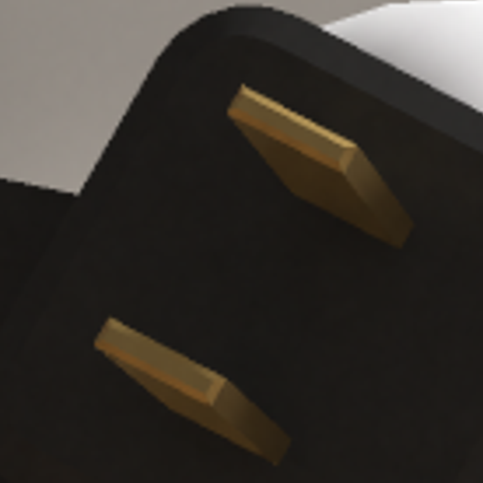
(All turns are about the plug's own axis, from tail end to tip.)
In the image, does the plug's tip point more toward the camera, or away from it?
toward
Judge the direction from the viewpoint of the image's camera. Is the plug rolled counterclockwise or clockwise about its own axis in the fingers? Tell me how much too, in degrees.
16 degrees clockwise
